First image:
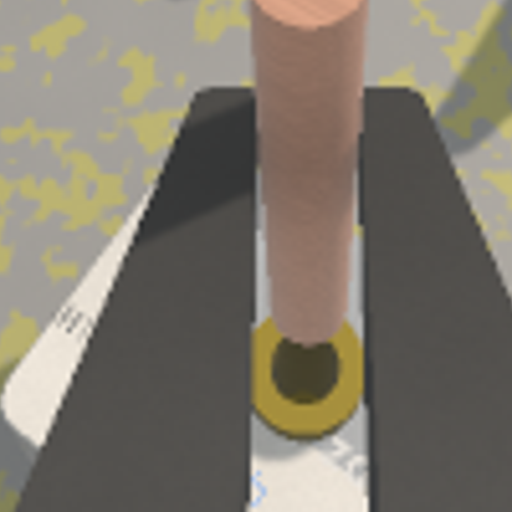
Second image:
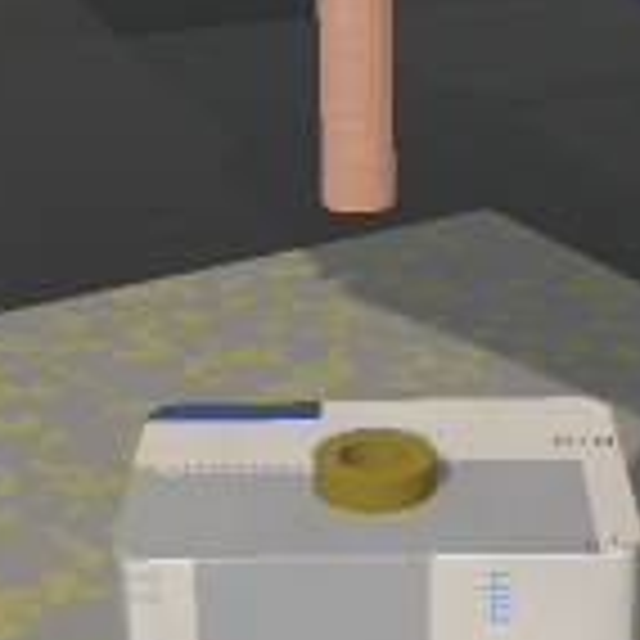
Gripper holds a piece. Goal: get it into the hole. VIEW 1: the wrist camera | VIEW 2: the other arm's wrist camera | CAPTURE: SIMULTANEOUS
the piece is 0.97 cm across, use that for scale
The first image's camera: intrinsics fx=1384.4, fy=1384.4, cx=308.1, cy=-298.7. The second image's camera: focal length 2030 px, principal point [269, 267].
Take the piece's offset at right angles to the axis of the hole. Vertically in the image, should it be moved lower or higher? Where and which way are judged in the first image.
Higher
